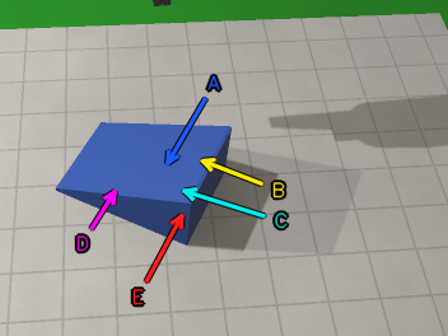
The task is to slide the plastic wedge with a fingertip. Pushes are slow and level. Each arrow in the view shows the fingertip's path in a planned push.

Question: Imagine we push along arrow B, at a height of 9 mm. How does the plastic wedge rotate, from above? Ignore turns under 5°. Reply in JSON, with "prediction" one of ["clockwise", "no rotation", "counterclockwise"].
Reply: {"prediction": "counterclockwise"}
